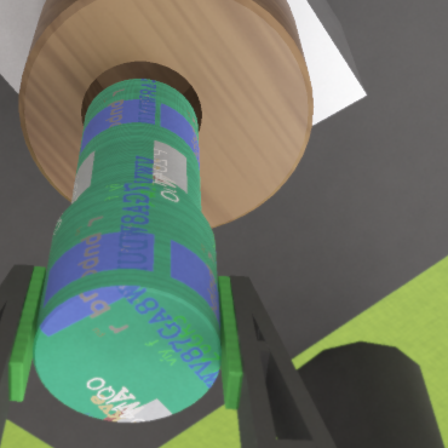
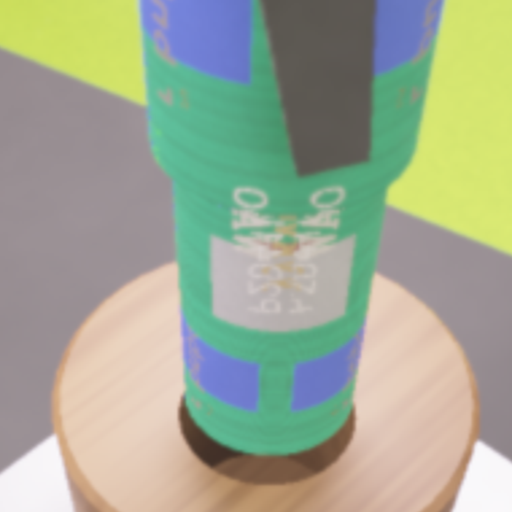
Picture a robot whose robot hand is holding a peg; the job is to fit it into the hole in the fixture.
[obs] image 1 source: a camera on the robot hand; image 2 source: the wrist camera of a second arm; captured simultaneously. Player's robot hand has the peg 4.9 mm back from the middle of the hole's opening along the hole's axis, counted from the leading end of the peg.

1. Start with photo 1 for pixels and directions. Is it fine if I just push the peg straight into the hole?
Yes. It's lined up and straight, so push it straight in.
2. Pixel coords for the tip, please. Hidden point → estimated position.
(141, 125)
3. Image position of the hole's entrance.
(141, 116)
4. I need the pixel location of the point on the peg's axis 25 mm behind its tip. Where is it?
(138, 178)
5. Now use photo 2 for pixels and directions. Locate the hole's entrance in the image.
(267, 412)
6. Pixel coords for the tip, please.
(268, 394)
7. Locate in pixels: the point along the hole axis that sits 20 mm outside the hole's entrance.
(271, 333)
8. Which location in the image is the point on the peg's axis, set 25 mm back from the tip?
(274, 287)
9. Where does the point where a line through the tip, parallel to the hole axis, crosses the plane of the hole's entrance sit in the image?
(267, 412)
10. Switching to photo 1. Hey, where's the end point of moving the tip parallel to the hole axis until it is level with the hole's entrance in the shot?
(142, 116)
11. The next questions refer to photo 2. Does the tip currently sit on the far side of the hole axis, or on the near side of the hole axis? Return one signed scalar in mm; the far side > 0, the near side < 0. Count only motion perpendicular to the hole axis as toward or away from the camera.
0
